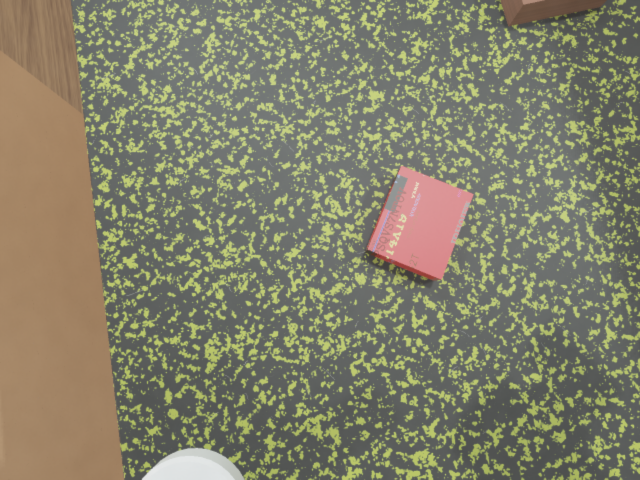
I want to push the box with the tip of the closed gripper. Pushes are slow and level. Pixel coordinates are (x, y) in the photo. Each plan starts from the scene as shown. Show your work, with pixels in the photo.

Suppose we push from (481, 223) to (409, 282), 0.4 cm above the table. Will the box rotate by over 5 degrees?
Center of mass: (417, 224)
Looking along the push, its line passes 3.3 cm left of the center of mass.
Pushing on the left turns it clockwise.
Answer: Yes.

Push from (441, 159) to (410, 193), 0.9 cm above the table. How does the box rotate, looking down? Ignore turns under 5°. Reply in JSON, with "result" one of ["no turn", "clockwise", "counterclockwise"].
Center of mass: (417, 224)
Looking along the push, its line passes 2.1 cm right of the center of mass.
Pushing on the right turns it counterclockwise.
Answer: {"result": "counterclockwise"}

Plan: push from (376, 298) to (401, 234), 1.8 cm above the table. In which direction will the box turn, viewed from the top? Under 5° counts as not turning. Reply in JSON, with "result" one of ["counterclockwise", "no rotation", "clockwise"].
Center of mass: (417, 224)
Looking along the push, its line passes 1.0 cm left of the center of mass.
Pushing on the left turns it clockwise.
Answer: {"result": "clockwise"}
